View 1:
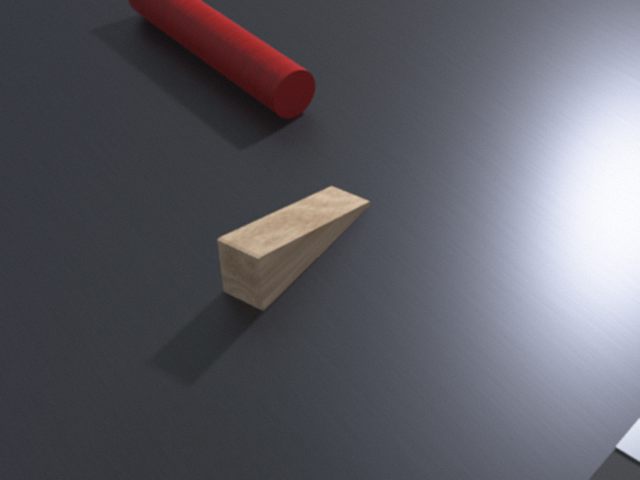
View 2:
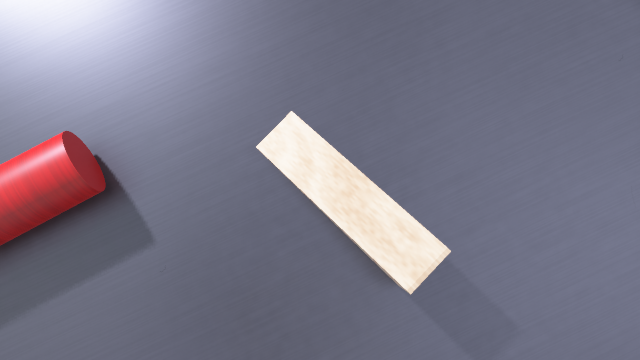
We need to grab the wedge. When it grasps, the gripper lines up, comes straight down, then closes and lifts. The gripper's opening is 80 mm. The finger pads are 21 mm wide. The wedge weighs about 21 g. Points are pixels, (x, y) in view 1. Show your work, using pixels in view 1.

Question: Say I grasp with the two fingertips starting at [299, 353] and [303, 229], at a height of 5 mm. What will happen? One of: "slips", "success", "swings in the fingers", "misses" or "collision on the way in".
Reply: Way in: a finger hits the wedge at [283, 210].
Answer: collision on the way in
